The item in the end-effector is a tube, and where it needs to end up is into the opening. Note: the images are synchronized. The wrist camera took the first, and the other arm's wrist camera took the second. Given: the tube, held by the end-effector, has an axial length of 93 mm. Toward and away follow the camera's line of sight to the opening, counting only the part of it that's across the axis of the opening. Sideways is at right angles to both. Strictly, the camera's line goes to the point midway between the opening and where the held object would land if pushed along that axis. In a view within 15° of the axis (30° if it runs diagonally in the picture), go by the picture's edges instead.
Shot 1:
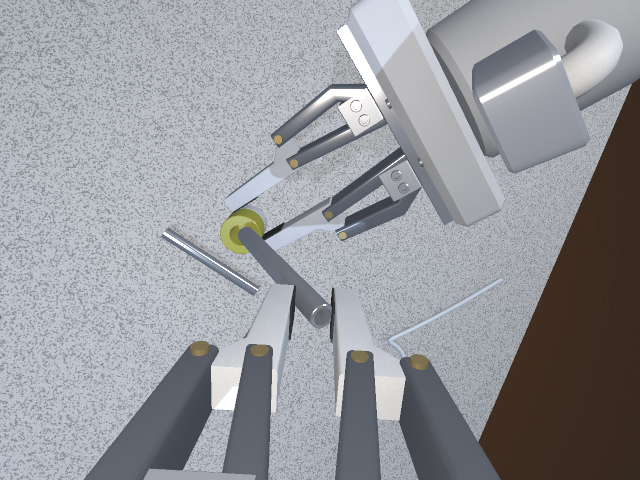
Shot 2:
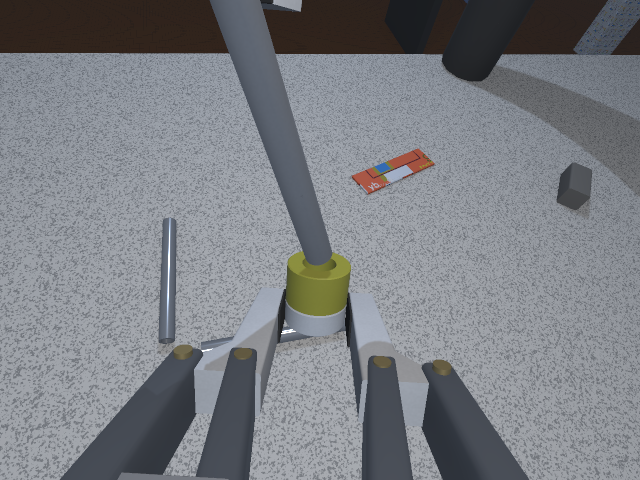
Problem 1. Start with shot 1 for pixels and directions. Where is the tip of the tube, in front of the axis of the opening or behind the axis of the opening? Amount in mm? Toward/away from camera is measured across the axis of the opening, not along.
in front, 4.7 mm
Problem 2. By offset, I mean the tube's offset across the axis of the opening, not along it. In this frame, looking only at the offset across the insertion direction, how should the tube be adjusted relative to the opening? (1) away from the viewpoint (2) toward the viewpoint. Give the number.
1
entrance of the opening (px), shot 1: (240, 235)
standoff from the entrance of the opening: 6.0 mm
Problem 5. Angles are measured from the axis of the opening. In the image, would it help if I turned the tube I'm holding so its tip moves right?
Yes
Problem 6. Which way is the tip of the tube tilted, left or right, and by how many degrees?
Left, 24 degrees
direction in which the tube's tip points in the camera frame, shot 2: [0.21, 0.67, 0.71]
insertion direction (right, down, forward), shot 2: [-0.08, 0.91, 0.40]
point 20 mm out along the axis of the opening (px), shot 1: (232, 248)
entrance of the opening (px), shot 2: (319, 263)
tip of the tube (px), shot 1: (246, 234)
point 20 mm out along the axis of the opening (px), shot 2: (324, 212)
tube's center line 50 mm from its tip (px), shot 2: (277, 128)
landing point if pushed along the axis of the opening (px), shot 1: (248, 231)
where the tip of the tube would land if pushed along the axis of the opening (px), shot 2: (317, 269)
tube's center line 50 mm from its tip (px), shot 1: (278, 269)
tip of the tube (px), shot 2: (318, 254)
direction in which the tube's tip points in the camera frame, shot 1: [-0.46, -0.33, 0.83]
